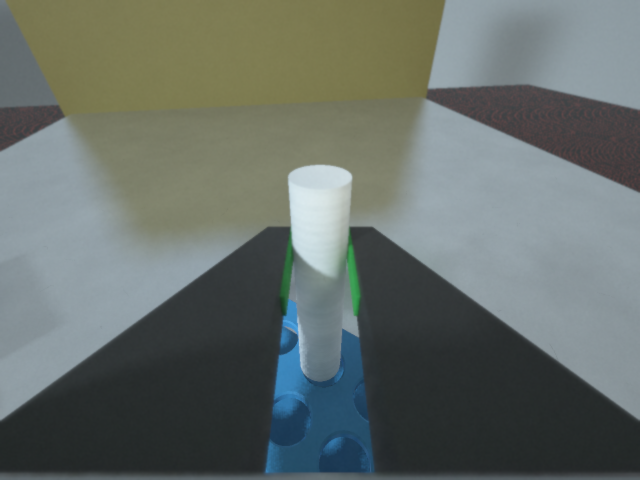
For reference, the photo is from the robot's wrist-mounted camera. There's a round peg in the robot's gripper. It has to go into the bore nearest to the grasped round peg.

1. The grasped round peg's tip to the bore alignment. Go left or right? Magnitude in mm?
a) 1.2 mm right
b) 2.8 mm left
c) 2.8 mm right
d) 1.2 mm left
a
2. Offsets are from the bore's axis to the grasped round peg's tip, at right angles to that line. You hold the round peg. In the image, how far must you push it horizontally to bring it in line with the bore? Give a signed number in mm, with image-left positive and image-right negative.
-1.2 mm
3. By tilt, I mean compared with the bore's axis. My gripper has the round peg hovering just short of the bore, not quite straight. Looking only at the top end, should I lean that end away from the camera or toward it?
Toward the camera.
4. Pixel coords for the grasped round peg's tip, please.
(320, 362)
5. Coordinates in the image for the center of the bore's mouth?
(323, 364)
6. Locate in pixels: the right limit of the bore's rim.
(343, 364)
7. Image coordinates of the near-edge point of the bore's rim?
(323, 385)
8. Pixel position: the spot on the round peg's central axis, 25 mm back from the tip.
(320, 314)
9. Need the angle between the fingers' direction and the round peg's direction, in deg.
90
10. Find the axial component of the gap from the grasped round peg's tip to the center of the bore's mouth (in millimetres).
2.5
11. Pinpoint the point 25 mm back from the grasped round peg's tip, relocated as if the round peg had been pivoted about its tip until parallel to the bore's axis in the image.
(320, 318)
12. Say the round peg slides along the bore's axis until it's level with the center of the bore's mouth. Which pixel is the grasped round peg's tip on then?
(320, 365)
